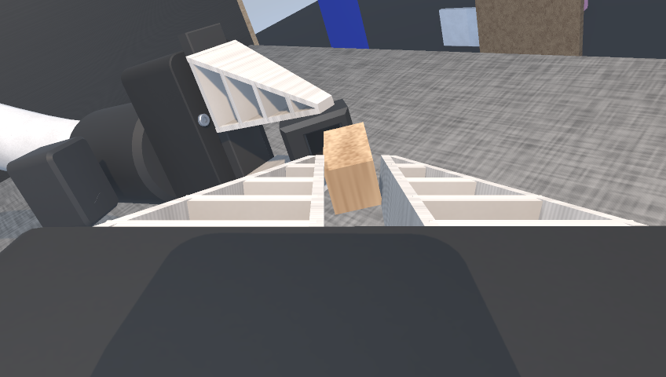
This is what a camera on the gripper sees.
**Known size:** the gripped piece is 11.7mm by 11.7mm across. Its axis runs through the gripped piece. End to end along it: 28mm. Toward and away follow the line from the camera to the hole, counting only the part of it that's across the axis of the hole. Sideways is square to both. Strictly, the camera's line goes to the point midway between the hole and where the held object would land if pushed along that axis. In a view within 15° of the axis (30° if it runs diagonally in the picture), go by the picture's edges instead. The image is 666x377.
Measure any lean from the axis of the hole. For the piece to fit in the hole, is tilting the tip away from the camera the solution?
Yes
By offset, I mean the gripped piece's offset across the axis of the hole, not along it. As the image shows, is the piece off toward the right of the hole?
Yes
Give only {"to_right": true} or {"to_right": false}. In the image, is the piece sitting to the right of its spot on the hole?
{"to_right": true}
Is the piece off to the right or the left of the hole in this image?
The right
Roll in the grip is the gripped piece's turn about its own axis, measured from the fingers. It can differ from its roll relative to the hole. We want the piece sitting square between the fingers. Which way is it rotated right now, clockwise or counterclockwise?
Right now it's rotated counterclockwise, by 14°.
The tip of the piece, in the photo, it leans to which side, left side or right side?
right
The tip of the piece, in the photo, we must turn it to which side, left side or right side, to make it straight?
left
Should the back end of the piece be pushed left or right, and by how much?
Right, 6°
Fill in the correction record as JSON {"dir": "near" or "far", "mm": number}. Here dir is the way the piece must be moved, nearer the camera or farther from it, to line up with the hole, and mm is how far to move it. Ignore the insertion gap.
{"dir": "far", "mm": 6}
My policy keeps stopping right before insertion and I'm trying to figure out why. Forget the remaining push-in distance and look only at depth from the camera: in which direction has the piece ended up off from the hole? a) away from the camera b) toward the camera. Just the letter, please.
b
